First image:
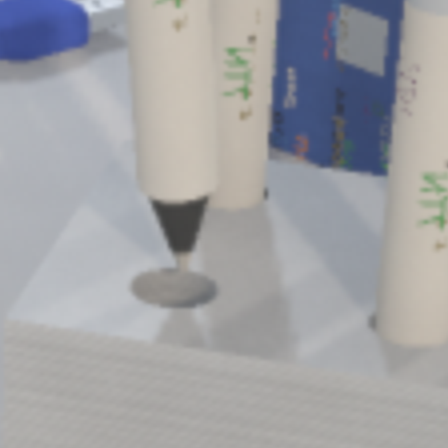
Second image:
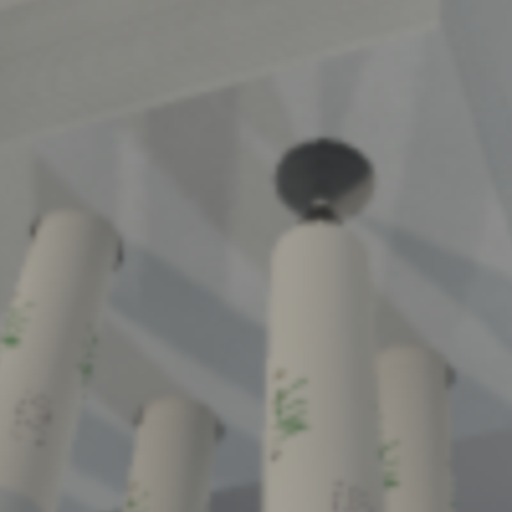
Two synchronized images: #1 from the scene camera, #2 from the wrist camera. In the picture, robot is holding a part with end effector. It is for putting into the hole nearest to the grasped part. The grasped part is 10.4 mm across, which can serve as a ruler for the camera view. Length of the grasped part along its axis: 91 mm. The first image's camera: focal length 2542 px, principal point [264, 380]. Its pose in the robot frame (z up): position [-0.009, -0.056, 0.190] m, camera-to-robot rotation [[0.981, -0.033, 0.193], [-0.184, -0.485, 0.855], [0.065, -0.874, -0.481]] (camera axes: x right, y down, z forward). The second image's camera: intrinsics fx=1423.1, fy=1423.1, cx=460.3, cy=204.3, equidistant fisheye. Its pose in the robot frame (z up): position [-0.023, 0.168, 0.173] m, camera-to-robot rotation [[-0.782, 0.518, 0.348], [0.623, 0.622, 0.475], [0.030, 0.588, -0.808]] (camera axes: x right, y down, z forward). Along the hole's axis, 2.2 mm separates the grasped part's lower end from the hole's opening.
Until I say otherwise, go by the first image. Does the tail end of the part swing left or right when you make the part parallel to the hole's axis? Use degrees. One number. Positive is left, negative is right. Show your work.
Leading end at [183, 270]
30 mm back along its center line: [170, 59]
If it were straight, that would be at [195, 54]
The difference has a component of 24.3 px left
At about 8.09 px/mm, that's 24.3 / 8.09 = 3.0 mm
Its tail end leans asin(3.0 / 30) = 6° that way, so its leading end points right
So: -6
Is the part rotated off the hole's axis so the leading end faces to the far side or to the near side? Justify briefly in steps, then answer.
Leading end at [183, 270]
30 mm back along its center line: [170, 59]
If it were straight, that would be at [195, 54]
The difference has a component of 5.4 px to the near side
At about 3.01 px/mm, that's 5.4 / 3.01 = 1.8 mm
Its tail end leans asin(1.8 / 30) = 3° that way, so its leading end points to the far side
So: far side
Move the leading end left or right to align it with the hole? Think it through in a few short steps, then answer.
Leading end at [183, 270], hole at [173, 288]
Gap along the axis ≈ 2.2 mm
Pushed straight in, it lands at [182, 285]
Its miss has a component of 8.5 px right
Scale that way ≈ 7.7 px/mm
Offset = 8.5 / 7.7 = 1.1 mm
So: left
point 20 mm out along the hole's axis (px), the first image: [181, 146]
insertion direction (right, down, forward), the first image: [-0.06, 0.87, 0.48]
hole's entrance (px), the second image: [325, 181]
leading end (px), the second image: [320, 202]
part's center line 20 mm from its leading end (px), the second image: [321, 301]
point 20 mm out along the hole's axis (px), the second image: [316, 293]
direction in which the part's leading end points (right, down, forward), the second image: [-0.09, -0.50, 0.86]
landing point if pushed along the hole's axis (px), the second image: [321, 191]
